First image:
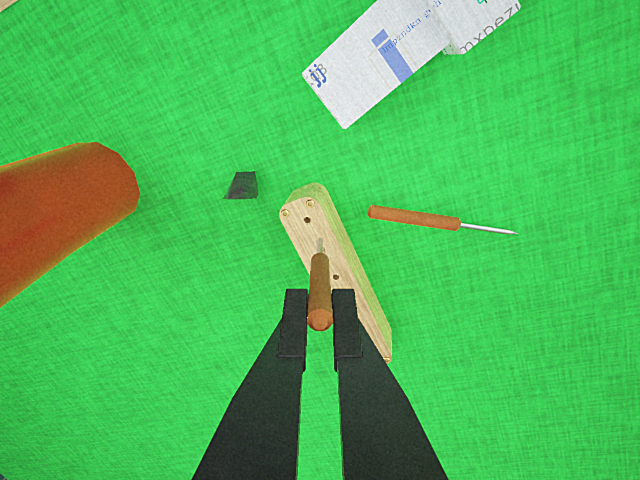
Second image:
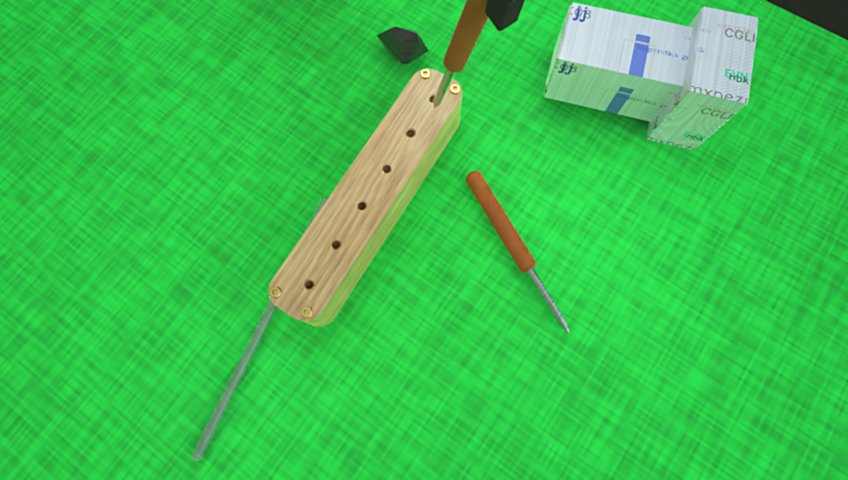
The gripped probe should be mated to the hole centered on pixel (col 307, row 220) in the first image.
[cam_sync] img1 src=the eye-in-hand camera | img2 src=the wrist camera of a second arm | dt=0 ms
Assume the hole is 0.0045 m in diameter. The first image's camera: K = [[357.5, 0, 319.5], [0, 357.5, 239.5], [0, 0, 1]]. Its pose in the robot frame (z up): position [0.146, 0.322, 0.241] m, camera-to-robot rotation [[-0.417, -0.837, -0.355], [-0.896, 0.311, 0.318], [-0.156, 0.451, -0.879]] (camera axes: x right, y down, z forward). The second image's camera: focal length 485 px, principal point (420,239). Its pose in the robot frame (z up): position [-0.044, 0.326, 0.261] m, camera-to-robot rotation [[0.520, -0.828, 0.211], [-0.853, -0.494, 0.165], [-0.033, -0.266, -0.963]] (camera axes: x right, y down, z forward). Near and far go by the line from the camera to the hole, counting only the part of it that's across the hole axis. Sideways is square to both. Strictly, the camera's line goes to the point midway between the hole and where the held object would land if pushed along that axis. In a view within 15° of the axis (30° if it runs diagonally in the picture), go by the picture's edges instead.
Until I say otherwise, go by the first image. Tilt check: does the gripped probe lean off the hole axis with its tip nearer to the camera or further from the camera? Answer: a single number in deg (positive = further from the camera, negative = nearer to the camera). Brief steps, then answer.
Tip at (320,237)
50 mm back along its center line: (320,268)
If it were straight, that would be at (304,281)
The difference has a component of 16.3 px nearer to the camera
At about 1.64 px/mm, that's 16.3 / 1.64 = 9.9 mm
Its tail end leans asin(9.9 / 50) = 11° that way, so its tip points further from the camera
Answer: 11
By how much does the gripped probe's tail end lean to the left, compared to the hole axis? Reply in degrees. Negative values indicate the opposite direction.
-5
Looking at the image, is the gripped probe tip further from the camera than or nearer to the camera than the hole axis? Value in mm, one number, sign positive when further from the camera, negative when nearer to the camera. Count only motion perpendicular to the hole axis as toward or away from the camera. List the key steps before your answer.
The first image: tip at (320,237), hole at (307,220)
The second image: tip at (434,107), hole at (433,98)
Let g be the gap along the axis, d the offset away from the first image's camera, and s the offset to the right in the first image
s ≈ 11.9 mm
In the first image it looks 6.4 mm out along the axis: 0.44 g + 0.89 d - 0.05 s = 6.4
In the second image it looks -4.6 mm out along the axis: 0.52 g - 0.19 d - 0.83 s = -4.6
Solving: g = 11.0 mm, d = 2.4 mm
Answer: 2.4
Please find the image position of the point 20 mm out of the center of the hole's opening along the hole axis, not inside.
(300,233)
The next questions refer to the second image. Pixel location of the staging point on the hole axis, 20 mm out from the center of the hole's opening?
(433,76)
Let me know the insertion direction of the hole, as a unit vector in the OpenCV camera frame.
[0.03, 0.27, 0.96]
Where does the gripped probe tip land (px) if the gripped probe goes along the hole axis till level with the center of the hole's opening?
(434,118)
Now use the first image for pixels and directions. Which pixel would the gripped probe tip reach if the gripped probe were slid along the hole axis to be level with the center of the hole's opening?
(322,230)
